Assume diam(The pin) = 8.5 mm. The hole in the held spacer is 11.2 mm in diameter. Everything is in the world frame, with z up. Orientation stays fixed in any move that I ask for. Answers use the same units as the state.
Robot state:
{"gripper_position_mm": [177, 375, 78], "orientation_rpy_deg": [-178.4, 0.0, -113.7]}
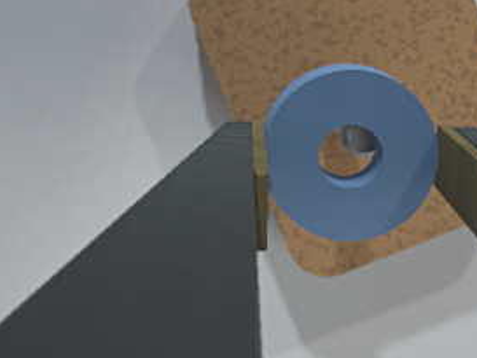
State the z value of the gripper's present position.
78 mm
